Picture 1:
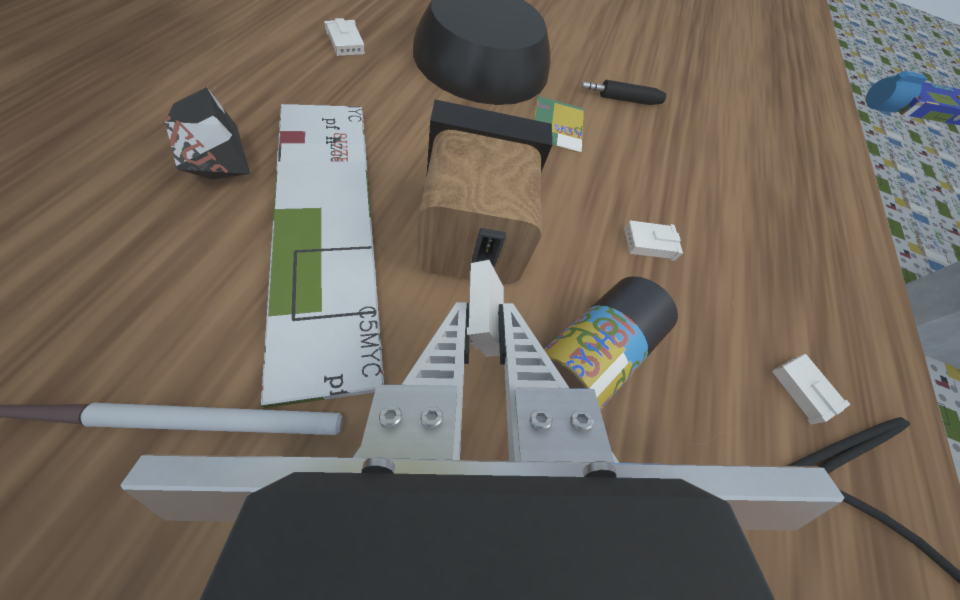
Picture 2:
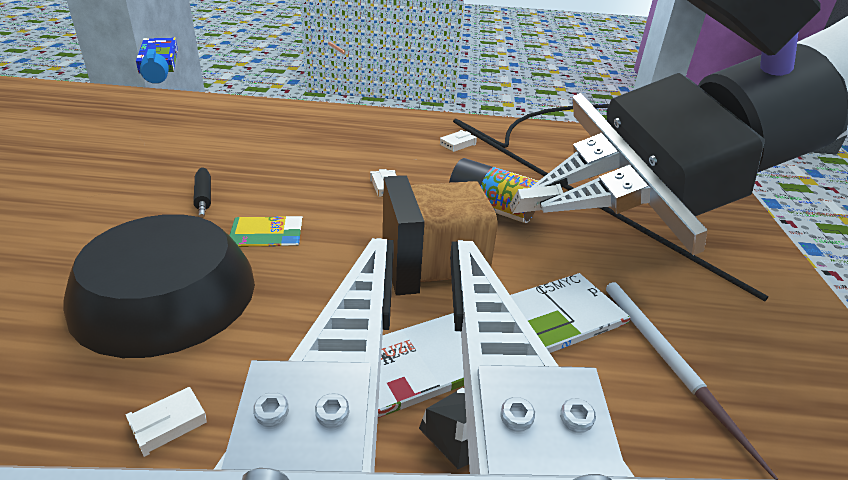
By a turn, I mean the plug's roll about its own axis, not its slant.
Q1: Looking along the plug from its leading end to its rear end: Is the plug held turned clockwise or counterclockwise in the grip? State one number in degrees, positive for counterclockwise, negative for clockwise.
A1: -20
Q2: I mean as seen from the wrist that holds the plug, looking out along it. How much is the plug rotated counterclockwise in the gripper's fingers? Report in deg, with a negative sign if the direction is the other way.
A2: 20
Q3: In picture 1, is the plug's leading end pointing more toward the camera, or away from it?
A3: away
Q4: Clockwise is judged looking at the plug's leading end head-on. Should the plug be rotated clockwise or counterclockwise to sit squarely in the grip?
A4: counterclockwise
